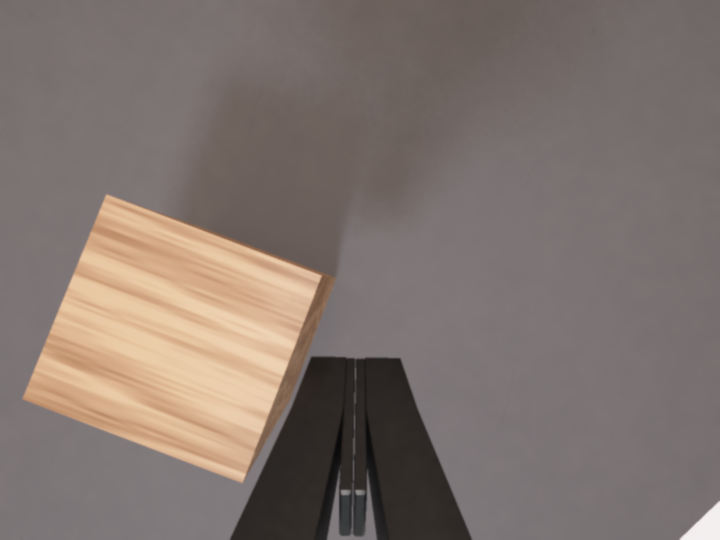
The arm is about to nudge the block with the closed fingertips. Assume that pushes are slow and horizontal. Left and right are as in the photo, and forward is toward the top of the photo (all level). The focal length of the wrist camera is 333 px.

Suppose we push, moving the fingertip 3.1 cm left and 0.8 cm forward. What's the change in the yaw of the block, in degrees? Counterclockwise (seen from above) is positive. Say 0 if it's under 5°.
0

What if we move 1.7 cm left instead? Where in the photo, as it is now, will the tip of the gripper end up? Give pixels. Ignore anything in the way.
[291, 375]

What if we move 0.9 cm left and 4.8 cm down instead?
[333, 343]

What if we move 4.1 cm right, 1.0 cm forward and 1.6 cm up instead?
[534, 350]

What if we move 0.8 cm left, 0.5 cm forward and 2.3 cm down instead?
[333, 344]
